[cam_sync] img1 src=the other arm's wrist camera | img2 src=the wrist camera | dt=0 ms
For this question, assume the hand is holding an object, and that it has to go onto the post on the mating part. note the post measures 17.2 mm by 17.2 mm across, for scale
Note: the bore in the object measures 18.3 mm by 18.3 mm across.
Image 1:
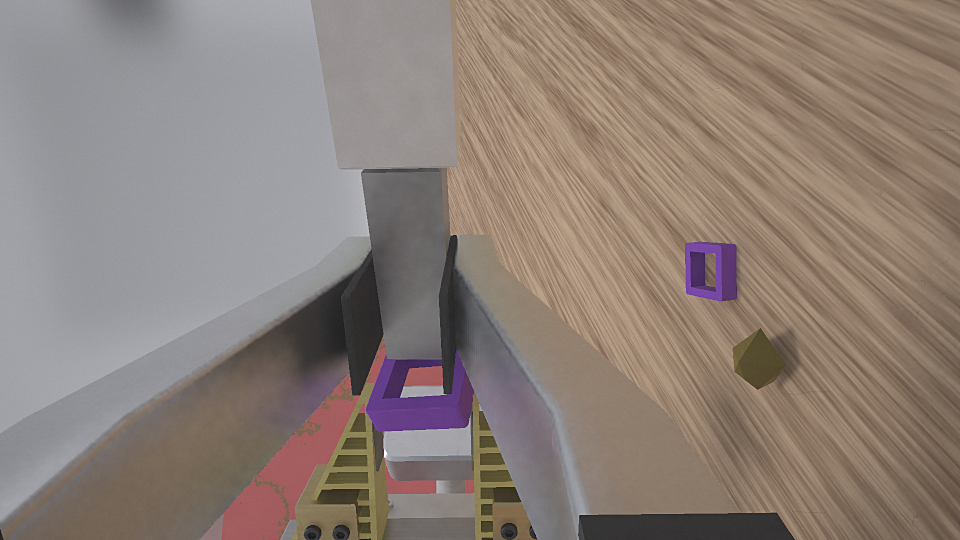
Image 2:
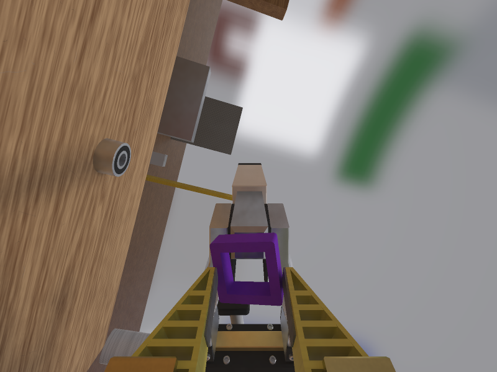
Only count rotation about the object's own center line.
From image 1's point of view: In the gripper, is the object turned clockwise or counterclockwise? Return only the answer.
Clockwise
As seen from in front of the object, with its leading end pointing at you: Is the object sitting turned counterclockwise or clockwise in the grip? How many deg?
8° clockwise
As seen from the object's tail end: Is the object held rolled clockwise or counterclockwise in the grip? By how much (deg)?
8° counterclockwise
